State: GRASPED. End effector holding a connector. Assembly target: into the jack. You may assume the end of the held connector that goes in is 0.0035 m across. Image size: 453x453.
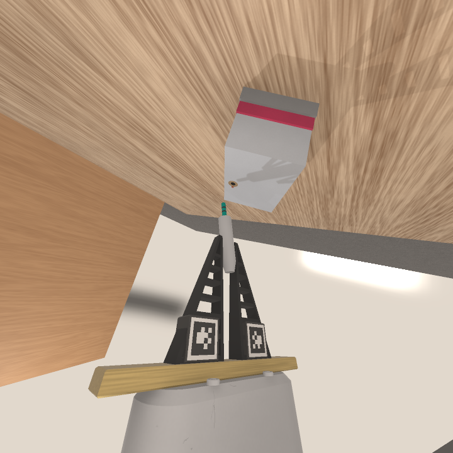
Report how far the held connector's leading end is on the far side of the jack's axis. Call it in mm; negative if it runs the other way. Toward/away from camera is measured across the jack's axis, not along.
2
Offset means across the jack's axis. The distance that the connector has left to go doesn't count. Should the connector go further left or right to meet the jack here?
right
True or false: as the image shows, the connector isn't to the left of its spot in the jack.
False
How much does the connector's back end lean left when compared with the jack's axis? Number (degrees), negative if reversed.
-19.1
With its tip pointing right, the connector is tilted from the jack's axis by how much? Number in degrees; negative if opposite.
-19.1
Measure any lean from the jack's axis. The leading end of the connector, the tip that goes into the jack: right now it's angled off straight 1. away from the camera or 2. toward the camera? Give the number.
1
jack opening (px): x=233, y=183
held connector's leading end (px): x=223, y=203
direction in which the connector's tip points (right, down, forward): [-0.08, -0.89, 0.44]
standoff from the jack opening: 18 mm
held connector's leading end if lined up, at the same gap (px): x=226, y=203
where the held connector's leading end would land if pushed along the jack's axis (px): x=229, y=183
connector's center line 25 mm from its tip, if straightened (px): x=214, y=232
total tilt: 22.7°
